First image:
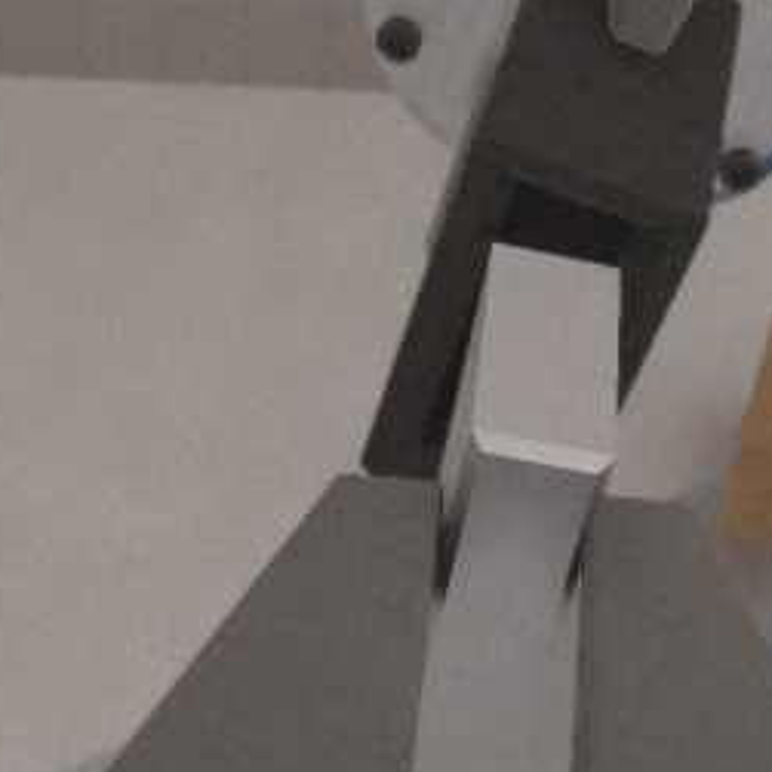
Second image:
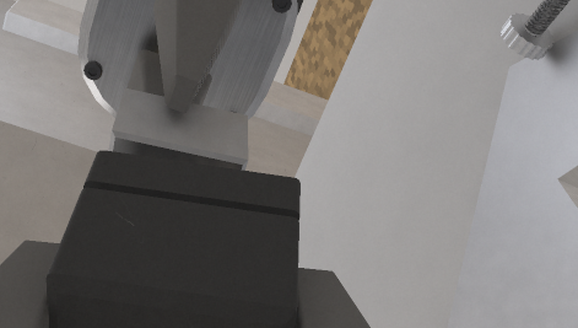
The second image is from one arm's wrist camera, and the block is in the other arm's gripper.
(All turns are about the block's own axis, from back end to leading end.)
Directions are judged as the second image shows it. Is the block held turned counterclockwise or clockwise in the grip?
Counterclockwise
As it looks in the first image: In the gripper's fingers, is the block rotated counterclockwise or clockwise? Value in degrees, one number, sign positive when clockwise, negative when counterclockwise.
+8
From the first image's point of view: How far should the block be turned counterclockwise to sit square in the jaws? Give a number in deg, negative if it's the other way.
+8
